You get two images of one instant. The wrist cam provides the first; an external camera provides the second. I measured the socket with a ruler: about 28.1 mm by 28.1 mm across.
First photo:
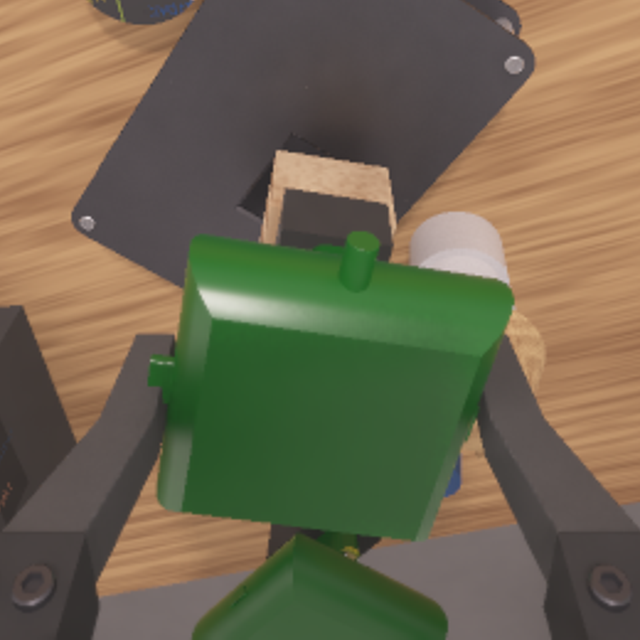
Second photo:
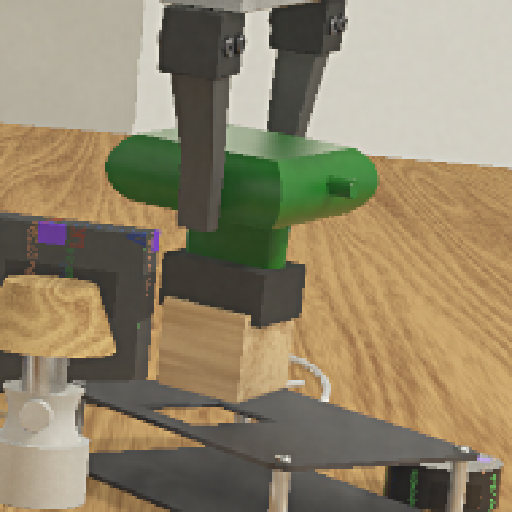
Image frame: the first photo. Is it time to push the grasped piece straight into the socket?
Not yet. Tilt the grasped piece's tail end 4° left and 3° away from the camera, pivoting on its leading end. Roll it 23° clockwise, as seen from its tail end. Move the grasped piece 0.35 cm left and 0.61 cm away from the camera. Then guide it straight in.

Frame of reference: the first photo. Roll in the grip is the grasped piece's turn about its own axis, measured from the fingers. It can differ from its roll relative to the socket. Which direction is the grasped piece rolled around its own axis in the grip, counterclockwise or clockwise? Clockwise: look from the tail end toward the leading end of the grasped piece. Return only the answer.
Clockwise

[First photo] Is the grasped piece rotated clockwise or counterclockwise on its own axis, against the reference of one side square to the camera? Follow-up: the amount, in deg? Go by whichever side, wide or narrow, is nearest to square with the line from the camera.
11° clockwise

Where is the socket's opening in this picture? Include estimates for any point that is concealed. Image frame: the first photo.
(309, 199)

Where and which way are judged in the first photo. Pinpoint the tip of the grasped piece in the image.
(322, 203)

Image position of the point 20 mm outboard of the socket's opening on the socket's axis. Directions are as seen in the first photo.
(301, 246)

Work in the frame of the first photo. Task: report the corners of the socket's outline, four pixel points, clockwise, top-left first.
(293, 136), (382, 190), (324, 256), (238, 207)

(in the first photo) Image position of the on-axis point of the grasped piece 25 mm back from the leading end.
(322, 265)

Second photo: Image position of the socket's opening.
(206, 412)

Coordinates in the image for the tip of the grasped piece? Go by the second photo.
(221, 385)

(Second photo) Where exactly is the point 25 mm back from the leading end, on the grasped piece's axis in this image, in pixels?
(230, 302)

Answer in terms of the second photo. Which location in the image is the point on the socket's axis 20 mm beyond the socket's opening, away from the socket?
(212, 346)

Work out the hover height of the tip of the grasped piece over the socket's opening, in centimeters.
0.95

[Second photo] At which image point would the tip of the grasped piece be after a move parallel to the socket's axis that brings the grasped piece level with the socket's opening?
(218, 417)

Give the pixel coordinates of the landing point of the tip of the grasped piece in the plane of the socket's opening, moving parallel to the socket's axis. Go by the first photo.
(324, 182)
